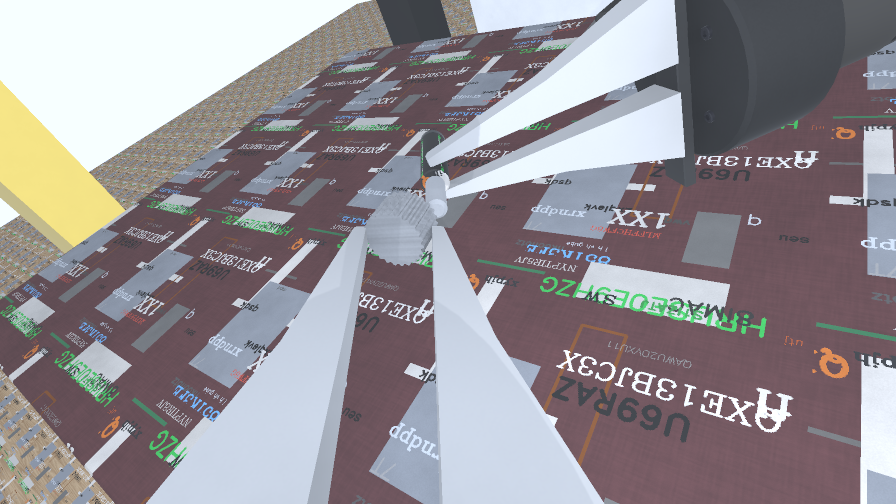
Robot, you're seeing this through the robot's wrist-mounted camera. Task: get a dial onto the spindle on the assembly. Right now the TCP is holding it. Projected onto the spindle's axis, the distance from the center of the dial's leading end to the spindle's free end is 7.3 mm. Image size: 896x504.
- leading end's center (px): (409, 217)
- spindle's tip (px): (436, 210)
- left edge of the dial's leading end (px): (383, 211)
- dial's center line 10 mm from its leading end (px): (398, 232)
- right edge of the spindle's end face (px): (444, 210)
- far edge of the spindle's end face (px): (436, 217)
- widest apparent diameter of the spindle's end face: 15 px
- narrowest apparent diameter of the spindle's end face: 13 px
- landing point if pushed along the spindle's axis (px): (409, 207)

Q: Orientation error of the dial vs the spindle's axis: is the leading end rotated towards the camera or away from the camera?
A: towards

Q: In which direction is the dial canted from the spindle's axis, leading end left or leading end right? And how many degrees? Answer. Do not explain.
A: 20° right

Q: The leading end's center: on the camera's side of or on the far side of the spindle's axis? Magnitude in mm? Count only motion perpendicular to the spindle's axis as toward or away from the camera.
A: 1 mm to the camera's side

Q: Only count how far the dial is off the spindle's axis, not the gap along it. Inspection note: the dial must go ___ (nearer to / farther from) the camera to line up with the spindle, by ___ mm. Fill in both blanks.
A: Farther from, 1 mm
